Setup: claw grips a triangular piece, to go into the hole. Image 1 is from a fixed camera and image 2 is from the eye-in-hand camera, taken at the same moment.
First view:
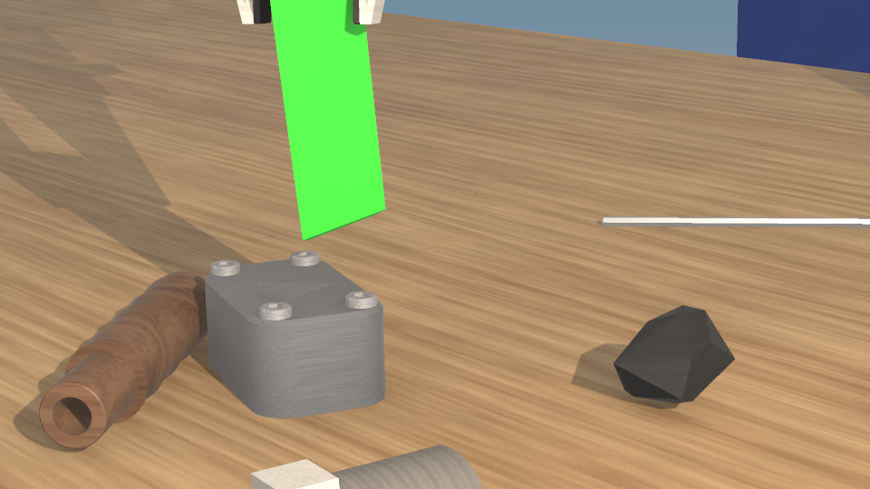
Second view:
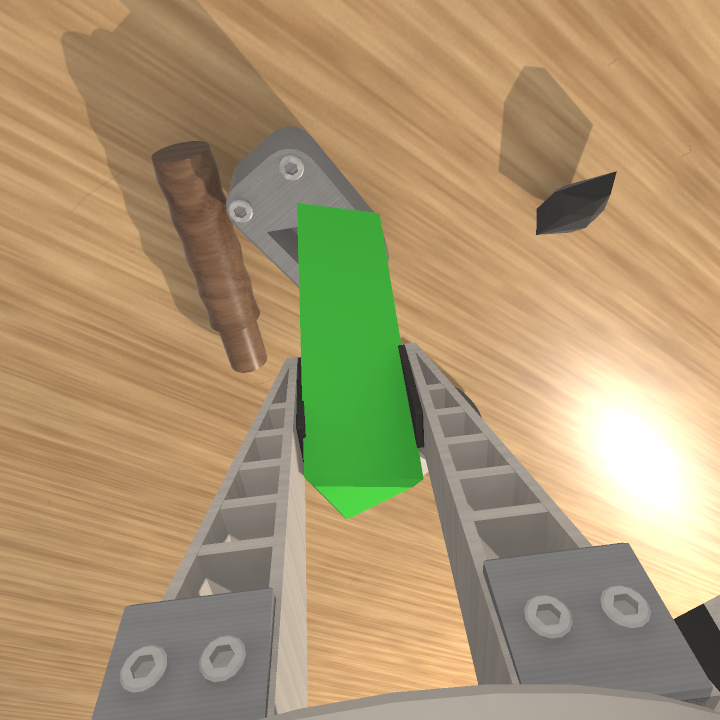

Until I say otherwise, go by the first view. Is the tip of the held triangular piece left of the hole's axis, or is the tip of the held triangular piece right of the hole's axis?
Right
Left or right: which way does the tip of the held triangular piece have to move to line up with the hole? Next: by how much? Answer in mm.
11.7 mm left
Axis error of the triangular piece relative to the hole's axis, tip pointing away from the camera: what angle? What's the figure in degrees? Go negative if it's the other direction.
13
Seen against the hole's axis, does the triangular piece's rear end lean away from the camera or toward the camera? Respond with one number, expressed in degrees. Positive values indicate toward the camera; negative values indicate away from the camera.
13
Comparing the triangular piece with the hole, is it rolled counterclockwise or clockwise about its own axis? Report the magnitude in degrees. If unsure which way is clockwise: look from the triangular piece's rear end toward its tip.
19 degrees clockwise
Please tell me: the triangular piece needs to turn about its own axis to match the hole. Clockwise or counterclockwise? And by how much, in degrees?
19 degrees counterclockwise
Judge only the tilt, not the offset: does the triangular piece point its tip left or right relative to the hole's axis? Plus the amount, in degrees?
5 degrees right
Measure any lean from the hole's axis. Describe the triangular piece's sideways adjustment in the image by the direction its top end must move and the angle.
Right, 5°
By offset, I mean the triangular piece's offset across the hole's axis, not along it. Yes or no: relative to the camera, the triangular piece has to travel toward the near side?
Yes
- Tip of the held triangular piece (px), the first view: (330,219)
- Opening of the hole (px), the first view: (281,290)
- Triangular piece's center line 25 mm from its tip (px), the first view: (318,119)
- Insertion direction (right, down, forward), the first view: [0.02, 0.97, 0.25]
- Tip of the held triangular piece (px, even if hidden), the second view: (334,224)
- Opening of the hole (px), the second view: (307,245)
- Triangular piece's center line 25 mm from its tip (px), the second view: (340,291)
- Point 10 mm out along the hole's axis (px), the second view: (308,261)
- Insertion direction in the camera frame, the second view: [-0.09, -0.63, 0.77]
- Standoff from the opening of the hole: 13.7 mm
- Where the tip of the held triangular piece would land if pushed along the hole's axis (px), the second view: (331,203)
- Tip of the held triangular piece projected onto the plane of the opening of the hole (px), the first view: (332,277)
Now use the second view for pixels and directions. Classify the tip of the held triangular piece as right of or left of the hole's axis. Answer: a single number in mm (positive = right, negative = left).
8.0
